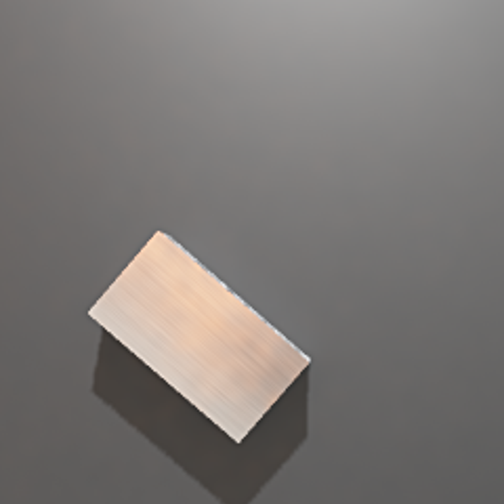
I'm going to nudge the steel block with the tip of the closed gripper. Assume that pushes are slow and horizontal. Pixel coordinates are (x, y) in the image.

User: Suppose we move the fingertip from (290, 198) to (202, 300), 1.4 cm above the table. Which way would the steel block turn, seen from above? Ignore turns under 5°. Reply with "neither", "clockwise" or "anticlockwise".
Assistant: anticlockwise
